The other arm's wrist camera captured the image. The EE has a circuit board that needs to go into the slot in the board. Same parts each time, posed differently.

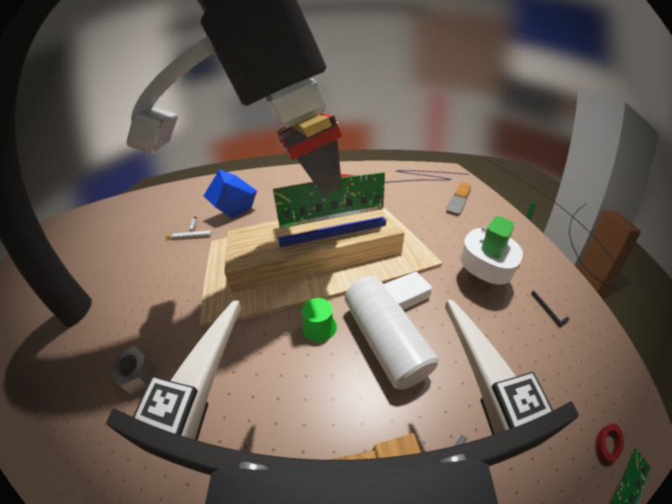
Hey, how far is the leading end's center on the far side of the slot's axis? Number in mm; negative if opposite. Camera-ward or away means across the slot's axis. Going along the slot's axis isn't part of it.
0.0
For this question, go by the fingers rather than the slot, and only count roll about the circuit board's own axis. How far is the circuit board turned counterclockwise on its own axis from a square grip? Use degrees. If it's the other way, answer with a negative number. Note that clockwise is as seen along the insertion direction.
0
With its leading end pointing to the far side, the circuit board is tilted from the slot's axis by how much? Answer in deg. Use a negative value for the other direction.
0

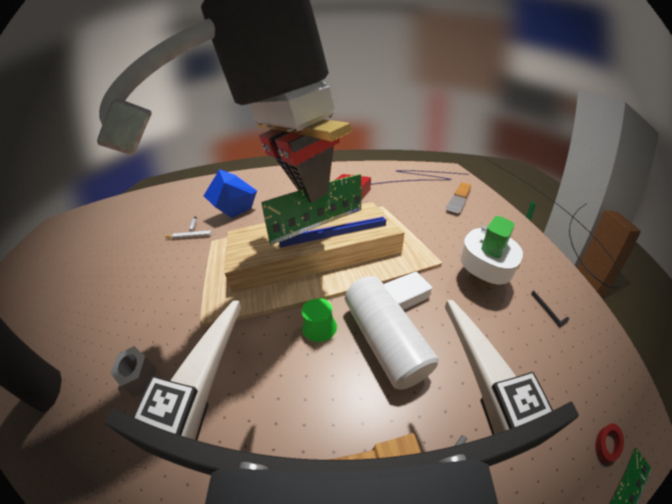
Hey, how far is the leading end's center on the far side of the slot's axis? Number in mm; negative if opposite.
-6.3
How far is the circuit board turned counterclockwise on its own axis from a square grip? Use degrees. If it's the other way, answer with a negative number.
0
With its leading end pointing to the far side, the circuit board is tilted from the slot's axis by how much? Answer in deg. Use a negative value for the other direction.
-4
